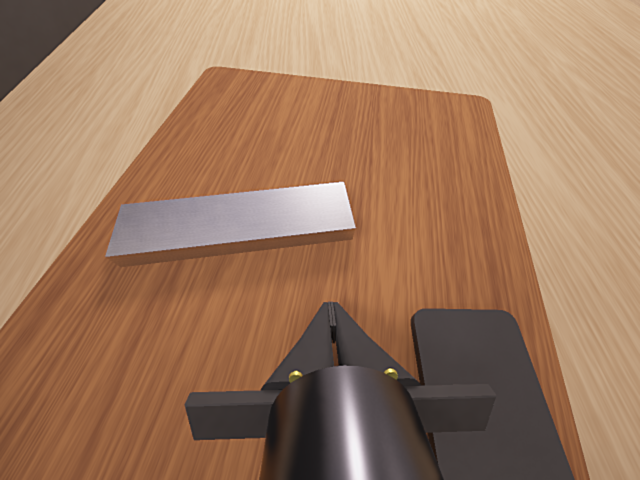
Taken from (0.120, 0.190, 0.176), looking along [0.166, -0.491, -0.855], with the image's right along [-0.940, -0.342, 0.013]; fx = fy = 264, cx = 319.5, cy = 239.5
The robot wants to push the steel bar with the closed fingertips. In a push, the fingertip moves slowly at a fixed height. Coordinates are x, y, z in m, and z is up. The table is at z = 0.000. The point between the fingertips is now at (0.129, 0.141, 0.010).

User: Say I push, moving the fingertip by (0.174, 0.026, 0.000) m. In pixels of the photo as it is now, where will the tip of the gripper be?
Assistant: (82, 258)

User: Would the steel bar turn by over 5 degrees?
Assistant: No.

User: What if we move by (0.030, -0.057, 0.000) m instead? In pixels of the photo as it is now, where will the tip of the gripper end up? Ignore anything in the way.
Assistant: (317, 225)

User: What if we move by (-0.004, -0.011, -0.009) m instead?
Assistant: (340, 299)
